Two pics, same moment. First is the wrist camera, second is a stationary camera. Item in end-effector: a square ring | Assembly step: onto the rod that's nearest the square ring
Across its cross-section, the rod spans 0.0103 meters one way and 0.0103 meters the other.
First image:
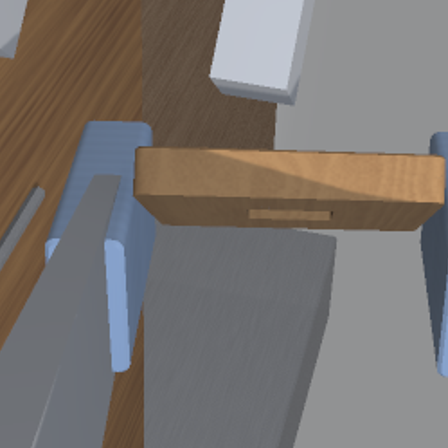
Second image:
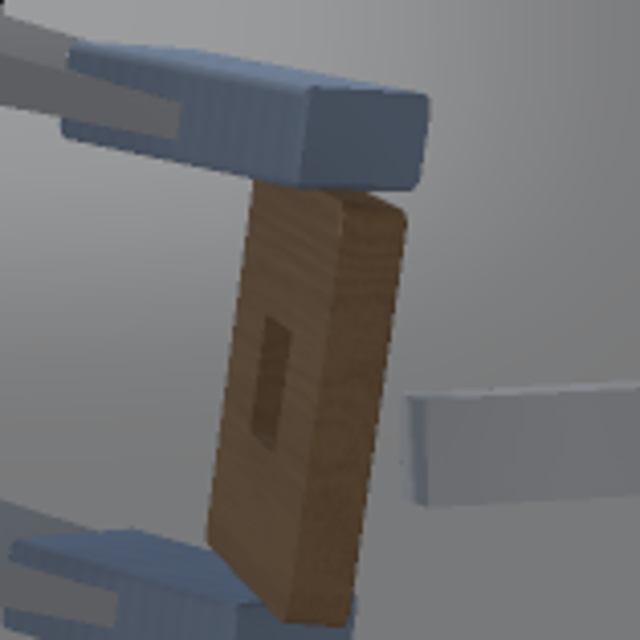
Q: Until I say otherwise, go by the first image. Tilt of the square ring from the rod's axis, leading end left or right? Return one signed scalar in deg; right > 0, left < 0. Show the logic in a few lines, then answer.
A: Leading end at (291, 171)
10 mm back along its center line: (288, 244)
If it were straight, that would be at (277, 243)
The difference has a component of 11.3 px right
At about 7.33 px/mm, that's 11.3 / 7.33 = 1.5 mm
Its rear end leans asin(1.5 / 10) = 9° that way, so its leading end points left
Answer: -9
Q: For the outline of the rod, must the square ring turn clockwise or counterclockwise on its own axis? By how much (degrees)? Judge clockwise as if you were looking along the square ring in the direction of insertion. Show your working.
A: Across its leading end, its midline runs from (150, 167) to (429, 175)
Matched to the rod, that would run from (153, 170) to (430, 173)
So it's rolled about 6° clockwise
Answer: 6 degrees counterclockwise
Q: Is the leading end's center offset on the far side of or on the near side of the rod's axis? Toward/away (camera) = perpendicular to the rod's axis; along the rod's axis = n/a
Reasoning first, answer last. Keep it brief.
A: The first image: leading end at (291, 171), rod at (253, 92)
The second image: leading end at (331, 390), rod at (413, 450)
Let g be the gap along the axis, d the offset away from the first image's camera, and s the offset to the right in the first image
s ≈ 7.2 mm
In the first image it looks 9.8 mm out along the axis: 0.98 g + 0.19 d = 9.8
In the second image it looks 7.5 mm out along the axis: 0.97 g - 0.24 d - 0.06 s = 7.5
Solving: g = 9.2 mm, d = 4.1 mm
Answer: far side
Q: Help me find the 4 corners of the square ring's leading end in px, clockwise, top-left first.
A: (133, 145), (447, 154), (414, 193), (164, 186)
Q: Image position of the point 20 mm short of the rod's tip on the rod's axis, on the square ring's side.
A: (224, 237)
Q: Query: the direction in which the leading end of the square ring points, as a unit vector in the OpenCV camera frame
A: [0.02, -0.99, 0.17]
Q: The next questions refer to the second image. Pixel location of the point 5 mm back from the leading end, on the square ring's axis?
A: (280, 384)
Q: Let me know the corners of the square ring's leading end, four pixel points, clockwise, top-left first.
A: (315, 163), (410, 212), (348, 632), (261, 546)
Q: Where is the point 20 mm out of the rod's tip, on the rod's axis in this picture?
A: (212, 461)
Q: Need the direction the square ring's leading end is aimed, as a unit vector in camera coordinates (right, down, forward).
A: [0.97, 0.06, 0.25]
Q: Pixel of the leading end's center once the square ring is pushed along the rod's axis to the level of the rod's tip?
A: (424, 385)
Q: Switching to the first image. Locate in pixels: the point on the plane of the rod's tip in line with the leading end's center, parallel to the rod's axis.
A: (303, 107)
